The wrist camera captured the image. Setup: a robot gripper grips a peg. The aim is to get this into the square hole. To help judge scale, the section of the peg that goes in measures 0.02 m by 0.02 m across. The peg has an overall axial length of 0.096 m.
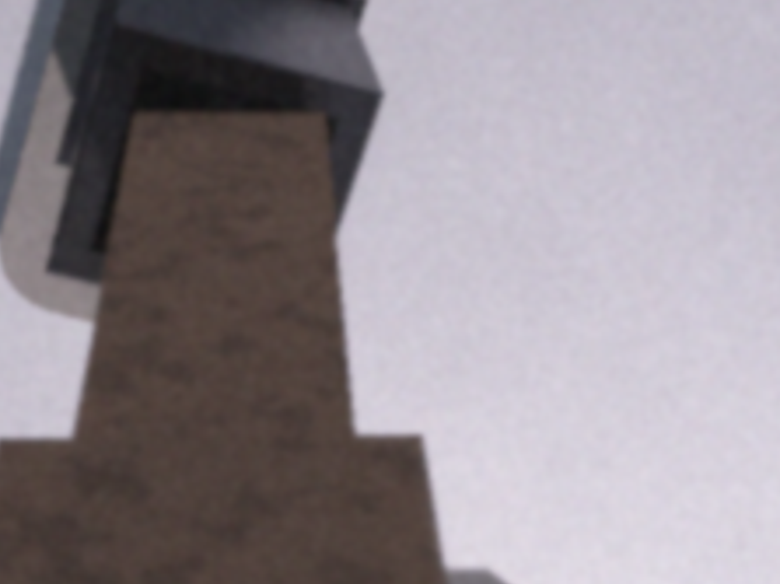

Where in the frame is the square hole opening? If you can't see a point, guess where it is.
(213, 185)

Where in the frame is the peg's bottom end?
(230, 198)

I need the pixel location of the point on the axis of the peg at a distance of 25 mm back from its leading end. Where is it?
(225, 310)

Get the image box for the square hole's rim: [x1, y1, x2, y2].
[89, 65, 339, 299]

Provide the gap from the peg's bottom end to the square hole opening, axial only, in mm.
2.8

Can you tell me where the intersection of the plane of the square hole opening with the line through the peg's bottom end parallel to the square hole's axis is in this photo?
(230, 189)

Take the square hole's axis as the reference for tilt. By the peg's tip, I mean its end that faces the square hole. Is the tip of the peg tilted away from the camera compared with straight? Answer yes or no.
no

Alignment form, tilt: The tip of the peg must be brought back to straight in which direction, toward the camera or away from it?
The tip must be brought back 5° away from the camera.

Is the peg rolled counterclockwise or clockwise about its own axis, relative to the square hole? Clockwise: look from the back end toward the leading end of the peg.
counterclockwise

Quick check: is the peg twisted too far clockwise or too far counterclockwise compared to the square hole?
counterclockwise

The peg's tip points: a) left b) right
b

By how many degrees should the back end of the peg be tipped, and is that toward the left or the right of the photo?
2°, toward the right.

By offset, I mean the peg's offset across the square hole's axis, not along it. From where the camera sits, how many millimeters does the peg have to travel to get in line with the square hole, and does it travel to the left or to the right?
1.8 mm, to the left

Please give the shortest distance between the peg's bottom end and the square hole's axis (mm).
1.9
